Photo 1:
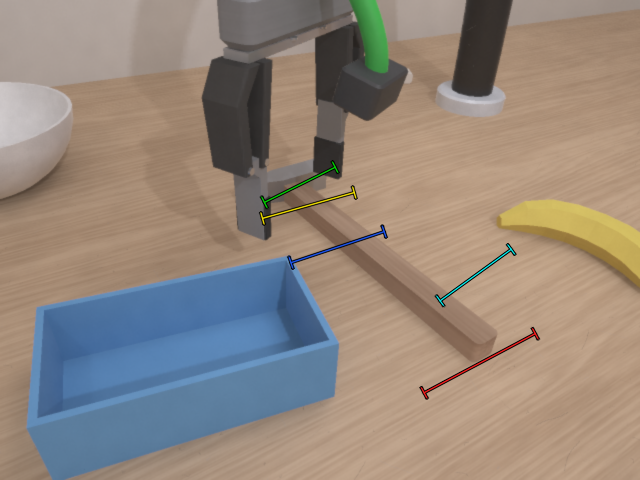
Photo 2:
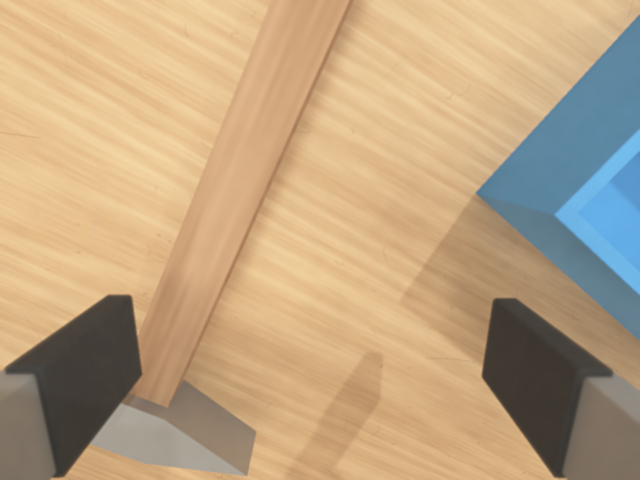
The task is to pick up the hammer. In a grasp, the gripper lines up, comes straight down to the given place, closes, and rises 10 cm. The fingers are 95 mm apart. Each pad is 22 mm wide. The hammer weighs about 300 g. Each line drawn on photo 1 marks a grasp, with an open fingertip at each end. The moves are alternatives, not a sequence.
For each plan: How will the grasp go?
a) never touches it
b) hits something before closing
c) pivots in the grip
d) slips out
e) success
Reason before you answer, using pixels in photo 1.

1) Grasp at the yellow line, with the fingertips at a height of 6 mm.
Open fingertips: (262, 218) and (354, 192)
Way in: clear.
The fingers overlap it by 11 mm from their tips.
Width at the pads: 21 mm
Once gripped, the pads press on it head-on.
Weight: about 300 g
Center of mass: (299, 191), 18 mm horizontally from the middle of where it's gripped
The pads can hold that.
Answer: e

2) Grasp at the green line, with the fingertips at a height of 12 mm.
Open fingertips: (264, 202) and (335, 167)
Way in: clear.
The fingers overlap it by 10 mm from their tips.
Width at the pads: 56 mm
Once gripped, the pads press on it about 15° from head-on.
Weight: about 300 g
Center of mass: (299, 191), 12 mm horizontally from the middle of where it's gripped
The pads can hold that.
Answer: e
